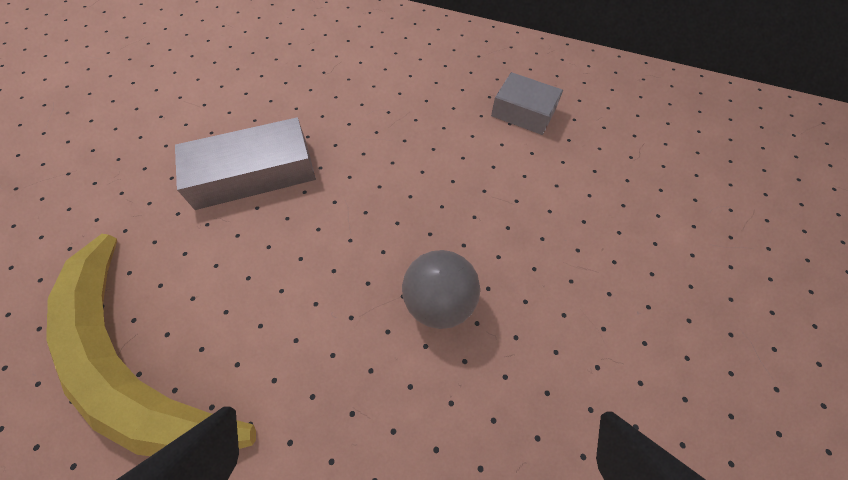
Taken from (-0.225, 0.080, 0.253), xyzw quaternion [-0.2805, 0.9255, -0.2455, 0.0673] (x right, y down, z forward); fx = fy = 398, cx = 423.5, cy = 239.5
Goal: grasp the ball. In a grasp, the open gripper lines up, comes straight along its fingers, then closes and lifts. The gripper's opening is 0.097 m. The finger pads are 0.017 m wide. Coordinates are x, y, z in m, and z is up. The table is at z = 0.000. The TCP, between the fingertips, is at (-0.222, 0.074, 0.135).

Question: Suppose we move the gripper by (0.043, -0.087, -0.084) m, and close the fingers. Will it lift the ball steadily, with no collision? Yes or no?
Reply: No

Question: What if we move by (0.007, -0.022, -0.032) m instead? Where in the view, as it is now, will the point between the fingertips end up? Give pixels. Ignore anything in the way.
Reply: (435, 374)

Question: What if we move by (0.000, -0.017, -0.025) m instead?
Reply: (446, 392)

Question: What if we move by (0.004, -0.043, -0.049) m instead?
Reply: (466, 342)

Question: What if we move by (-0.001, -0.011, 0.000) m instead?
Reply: (442, 398)
